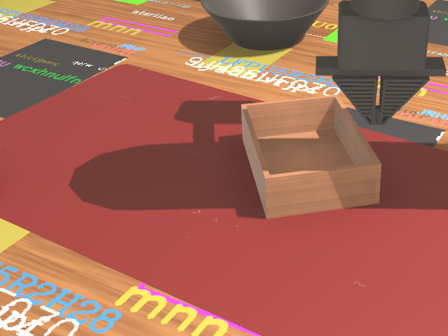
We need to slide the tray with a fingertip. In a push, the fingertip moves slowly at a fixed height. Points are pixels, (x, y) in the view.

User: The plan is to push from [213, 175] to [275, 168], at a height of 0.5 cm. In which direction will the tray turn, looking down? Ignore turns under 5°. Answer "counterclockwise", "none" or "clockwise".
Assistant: none
